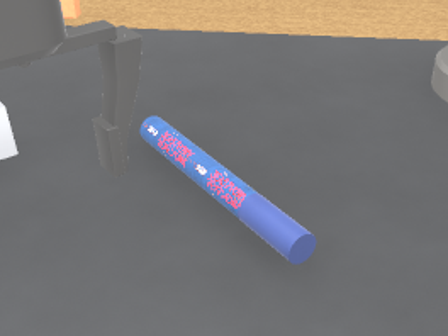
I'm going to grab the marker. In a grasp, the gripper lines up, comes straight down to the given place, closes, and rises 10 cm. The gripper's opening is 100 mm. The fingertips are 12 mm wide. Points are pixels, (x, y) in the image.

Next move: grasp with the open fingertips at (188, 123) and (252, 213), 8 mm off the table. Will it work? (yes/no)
no
